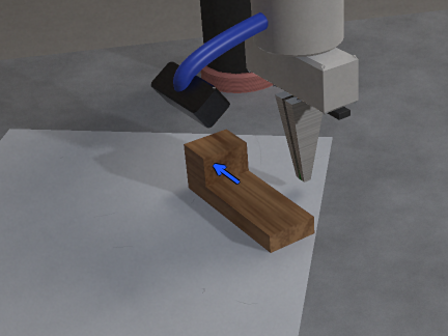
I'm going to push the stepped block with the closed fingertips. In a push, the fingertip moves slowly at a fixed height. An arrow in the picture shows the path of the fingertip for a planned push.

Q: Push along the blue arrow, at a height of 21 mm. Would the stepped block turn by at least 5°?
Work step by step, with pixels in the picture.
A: The push goes from (237, 182) to (215, 165).
In the picture, it goes mostly left.
The center of mass is at (238, 188). Projected to the push's height, it's at (238, 182).
The push's line passes through the center of mass.
Pushing left, through the center of mass, slides it with almost no turn.
Answer: No.
